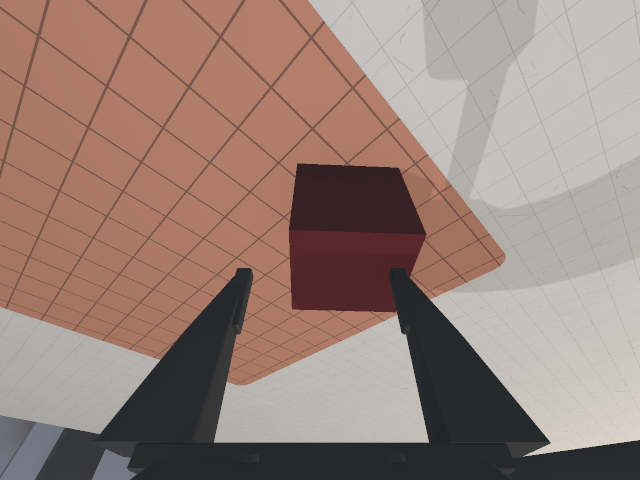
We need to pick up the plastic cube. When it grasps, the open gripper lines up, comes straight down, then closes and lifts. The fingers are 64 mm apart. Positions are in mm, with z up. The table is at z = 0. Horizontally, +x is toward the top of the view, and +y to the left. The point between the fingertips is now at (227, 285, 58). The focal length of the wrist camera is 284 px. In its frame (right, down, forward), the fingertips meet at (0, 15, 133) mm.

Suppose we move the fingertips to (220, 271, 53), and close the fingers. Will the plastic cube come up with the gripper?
Yes

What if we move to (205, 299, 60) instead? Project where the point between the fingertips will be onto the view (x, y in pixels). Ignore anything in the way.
(292, 304)

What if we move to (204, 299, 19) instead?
(299, 249)

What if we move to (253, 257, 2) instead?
(372, 166)

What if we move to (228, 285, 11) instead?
(320, 212)

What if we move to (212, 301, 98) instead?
(281, 373)

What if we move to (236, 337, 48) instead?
(212, 244)
